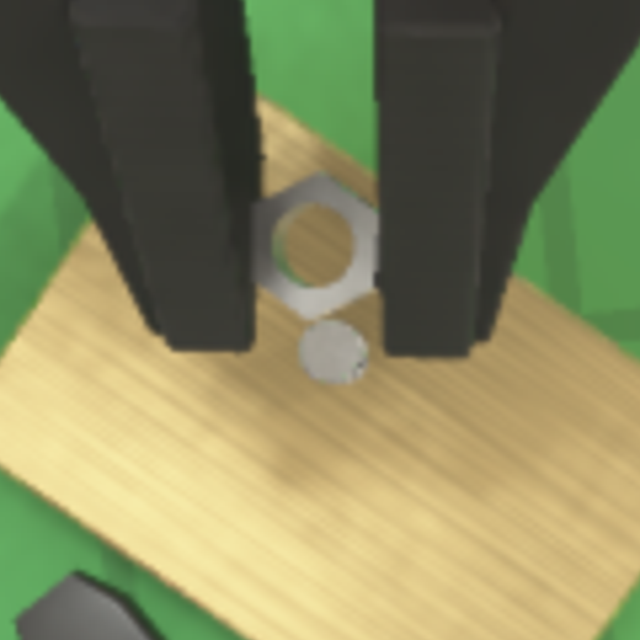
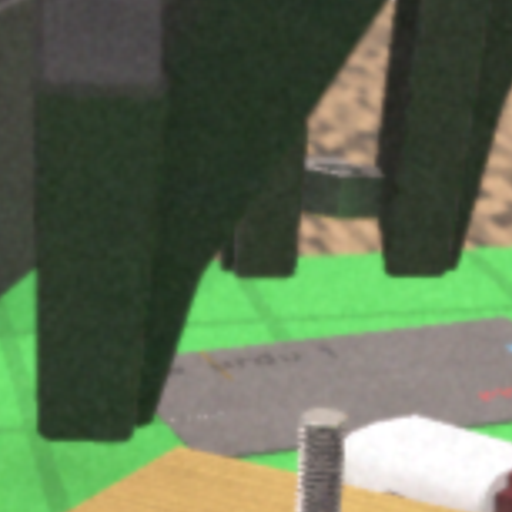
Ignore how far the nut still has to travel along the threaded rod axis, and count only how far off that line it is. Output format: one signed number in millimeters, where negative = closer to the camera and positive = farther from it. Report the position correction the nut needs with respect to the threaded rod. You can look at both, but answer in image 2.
7.5

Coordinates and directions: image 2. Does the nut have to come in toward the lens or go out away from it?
out

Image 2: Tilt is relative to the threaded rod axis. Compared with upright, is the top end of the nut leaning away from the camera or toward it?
away

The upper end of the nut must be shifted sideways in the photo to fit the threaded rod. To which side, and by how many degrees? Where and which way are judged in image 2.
Left, 6°
